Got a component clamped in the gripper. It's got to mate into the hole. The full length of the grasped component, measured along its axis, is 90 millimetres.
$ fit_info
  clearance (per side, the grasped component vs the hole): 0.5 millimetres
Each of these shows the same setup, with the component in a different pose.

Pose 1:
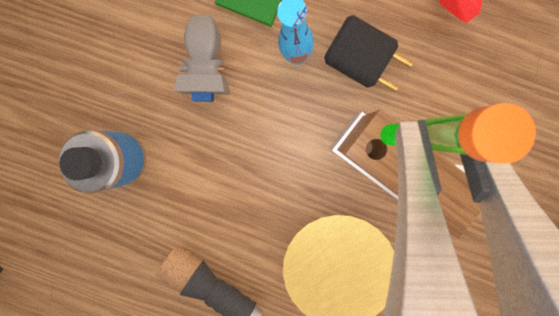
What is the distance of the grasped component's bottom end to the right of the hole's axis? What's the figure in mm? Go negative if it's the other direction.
3
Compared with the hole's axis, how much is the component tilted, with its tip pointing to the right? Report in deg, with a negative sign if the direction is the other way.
0.0
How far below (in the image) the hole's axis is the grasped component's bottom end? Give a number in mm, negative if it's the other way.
-7
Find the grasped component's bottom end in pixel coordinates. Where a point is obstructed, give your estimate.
(390, 134)
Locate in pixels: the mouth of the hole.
(376, 149)
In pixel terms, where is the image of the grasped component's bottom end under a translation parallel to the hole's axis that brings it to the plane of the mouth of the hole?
(382, 134)

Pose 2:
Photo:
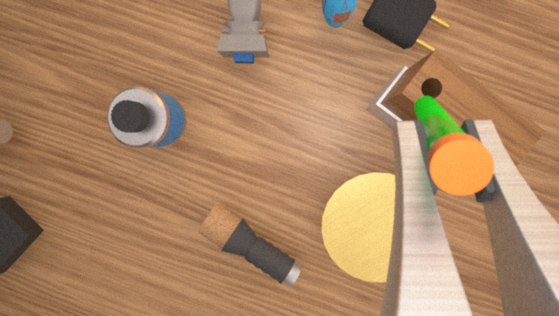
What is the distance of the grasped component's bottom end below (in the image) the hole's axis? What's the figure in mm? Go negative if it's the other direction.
7
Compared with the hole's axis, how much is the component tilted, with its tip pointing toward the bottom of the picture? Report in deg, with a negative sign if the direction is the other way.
-7.1
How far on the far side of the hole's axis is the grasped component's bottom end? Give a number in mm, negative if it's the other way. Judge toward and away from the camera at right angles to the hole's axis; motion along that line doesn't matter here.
-15
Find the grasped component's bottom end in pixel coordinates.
(425, 106)
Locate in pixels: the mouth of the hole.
(431, 88)
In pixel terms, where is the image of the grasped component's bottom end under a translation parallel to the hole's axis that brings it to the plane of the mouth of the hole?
(406, 111)

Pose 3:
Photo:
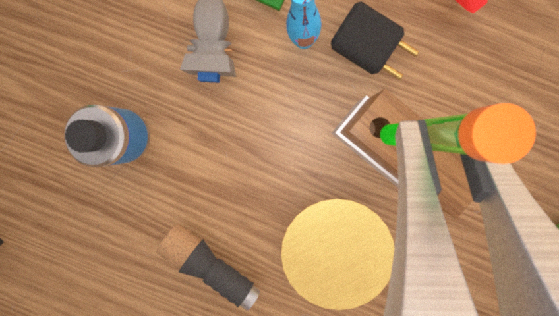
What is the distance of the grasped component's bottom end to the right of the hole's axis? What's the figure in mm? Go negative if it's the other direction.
1
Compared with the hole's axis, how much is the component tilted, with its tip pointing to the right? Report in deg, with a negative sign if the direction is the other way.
0.0
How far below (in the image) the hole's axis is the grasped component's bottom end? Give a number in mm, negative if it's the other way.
3
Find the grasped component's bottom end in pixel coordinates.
(390, 134)
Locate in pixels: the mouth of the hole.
(380, 127)
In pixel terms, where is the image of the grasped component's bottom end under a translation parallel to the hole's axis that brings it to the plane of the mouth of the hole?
(381, 134)

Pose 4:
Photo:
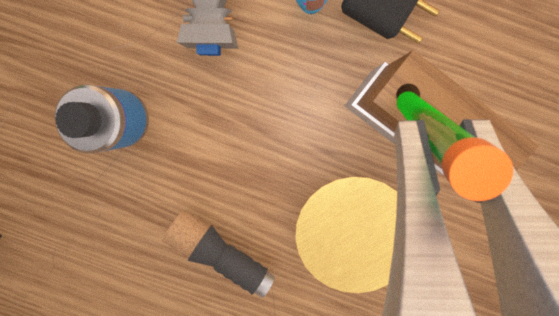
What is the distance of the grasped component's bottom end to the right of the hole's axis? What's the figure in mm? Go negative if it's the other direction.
-1
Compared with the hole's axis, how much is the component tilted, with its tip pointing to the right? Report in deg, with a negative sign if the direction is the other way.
6.0
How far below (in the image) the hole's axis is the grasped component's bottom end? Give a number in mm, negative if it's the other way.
3
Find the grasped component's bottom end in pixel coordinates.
(407, 102)
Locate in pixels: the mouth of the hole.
(408, 95)
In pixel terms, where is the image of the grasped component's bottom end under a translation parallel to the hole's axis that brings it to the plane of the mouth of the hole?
(406, 102)

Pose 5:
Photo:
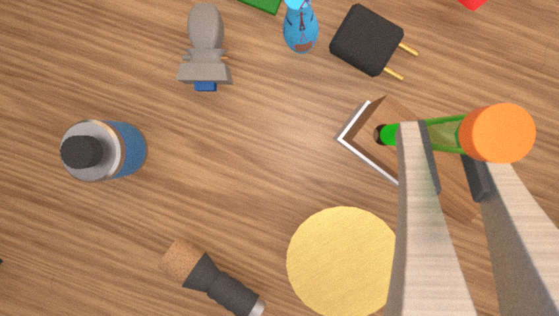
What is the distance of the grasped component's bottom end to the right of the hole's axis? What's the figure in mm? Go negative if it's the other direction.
0
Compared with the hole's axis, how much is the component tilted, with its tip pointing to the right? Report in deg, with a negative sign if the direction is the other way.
0.0
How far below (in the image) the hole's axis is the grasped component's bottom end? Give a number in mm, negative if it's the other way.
0
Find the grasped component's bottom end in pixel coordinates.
(390, 134)
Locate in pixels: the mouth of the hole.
(384, 134)
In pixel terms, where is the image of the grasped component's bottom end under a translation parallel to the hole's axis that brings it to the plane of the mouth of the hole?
(384, 134)

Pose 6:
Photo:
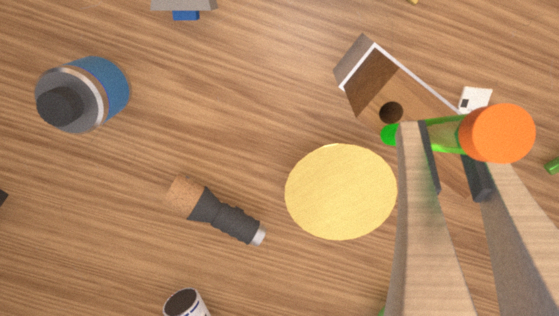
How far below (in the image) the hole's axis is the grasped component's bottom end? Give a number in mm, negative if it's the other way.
9
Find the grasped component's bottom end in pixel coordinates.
(390, 134)
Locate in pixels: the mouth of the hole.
(391, 112)
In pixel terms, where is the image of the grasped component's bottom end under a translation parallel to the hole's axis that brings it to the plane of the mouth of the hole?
(389, 132)

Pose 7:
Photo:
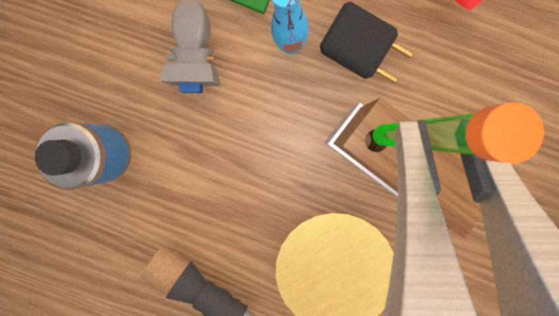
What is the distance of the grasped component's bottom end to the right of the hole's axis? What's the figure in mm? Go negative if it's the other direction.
2
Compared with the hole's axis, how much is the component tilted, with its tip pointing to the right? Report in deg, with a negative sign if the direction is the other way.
-2.1
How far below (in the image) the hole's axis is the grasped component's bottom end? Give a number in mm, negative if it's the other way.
-2
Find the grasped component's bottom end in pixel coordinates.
(383, 135)
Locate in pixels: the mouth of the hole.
(376, 140)
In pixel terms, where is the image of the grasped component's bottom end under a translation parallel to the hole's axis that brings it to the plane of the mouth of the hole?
(381, 135)

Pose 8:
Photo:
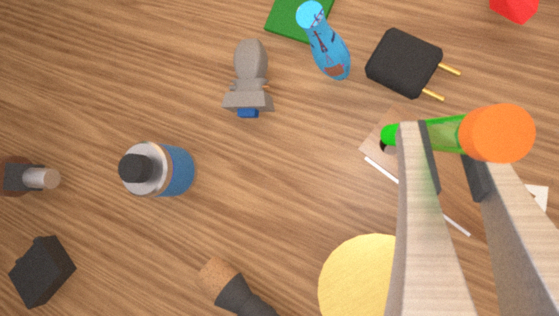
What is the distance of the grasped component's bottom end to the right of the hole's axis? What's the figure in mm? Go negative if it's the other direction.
0
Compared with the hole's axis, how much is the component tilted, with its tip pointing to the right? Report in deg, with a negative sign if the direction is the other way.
-14.1
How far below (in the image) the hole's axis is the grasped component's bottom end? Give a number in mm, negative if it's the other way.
-3
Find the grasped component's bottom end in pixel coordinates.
(390, 134)
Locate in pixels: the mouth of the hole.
(391, 143)
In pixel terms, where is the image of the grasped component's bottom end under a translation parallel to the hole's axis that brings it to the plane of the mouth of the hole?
(391, 136)
